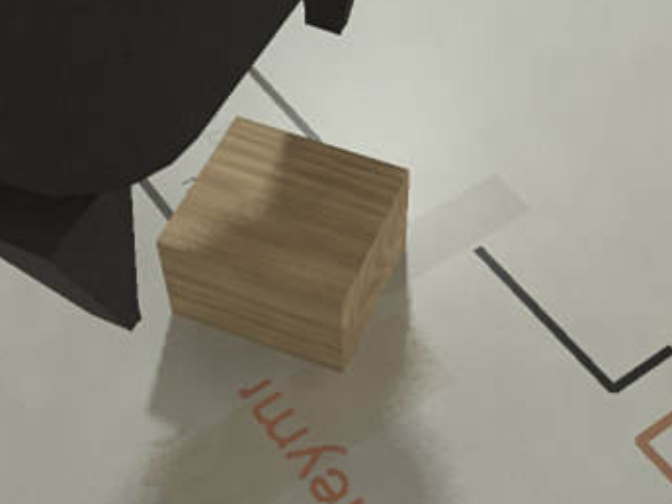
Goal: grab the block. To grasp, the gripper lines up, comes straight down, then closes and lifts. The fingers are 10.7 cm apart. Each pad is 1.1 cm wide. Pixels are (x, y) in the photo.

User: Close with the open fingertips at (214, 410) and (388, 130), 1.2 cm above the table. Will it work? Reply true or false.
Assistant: true
